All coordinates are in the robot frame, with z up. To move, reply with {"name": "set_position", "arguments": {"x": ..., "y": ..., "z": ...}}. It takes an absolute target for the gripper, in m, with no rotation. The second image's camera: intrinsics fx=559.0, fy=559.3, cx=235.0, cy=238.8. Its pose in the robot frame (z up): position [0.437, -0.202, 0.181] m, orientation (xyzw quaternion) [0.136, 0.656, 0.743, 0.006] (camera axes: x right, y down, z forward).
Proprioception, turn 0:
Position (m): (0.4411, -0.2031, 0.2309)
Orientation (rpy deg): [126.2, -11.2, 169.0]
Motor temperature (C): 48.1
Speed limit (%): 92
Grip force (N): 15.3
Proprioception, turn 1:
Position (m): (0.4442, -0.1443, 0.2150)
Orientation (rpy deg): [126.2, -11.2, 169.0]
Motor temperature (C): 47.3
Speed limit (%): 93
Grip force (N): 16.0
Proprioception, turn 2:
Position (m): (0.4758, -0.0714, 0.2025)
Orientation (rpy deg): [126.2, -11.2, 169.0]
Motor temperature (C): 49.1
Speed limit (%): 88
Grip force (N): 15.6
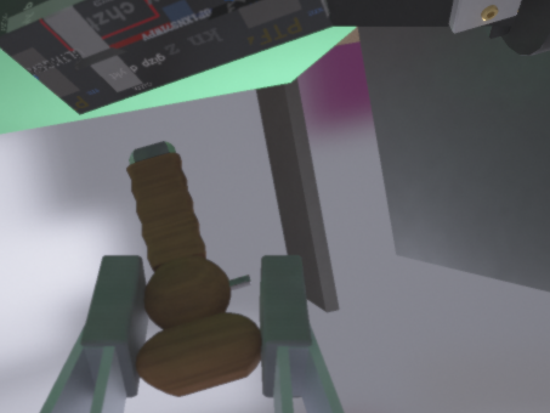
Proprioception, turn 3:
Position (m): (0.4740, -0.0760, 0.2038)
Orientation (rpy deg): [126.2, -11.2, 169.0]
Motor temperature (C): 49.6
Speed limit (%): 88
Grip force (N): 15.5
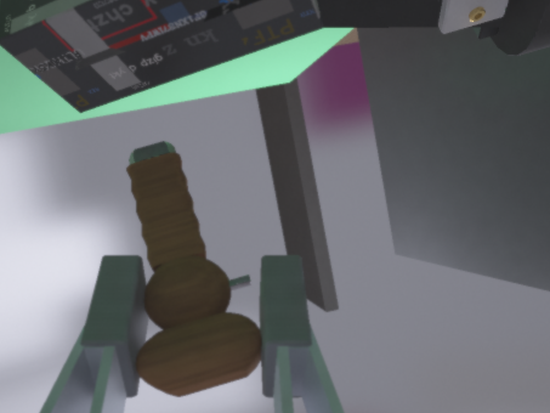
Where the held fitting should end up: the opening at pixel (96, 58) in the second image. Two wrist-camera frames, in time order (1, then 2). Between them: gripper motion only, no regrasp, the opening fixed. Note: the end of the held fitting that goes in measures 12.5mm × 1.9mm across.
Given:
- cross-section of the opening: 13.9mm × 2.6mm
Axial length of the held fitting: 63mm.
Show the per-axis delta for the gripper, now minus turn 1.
(0.0298, 0.0683, -0.0112)

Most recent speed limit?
88%

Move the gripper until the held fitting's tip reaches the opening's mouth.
{"name": "set_position", "arguments": {"x": 0.4762, "y": -0.0929, "z": 0.1834}}
